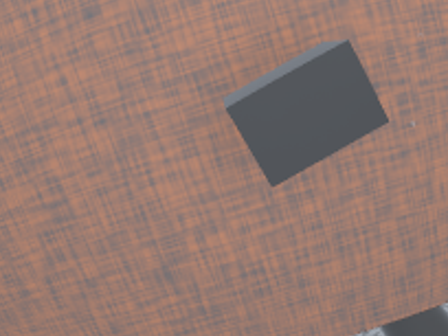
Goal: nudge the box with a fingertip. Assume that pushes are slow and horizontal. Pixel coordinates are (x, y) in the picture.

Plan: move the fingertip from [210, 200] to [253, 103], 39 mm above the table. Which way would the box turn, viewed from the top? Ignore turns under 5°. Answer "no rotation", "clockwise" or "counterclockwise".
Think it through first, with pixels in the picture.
In the picture, it goes mostly up.
The center of mass is at [300, 107]. Projected to the push's height, it's at [305, 111].
The push's line passes left of the center of mass.
Pushing up, left of the center of mass, turns it clockwise.
Answer: clockwise
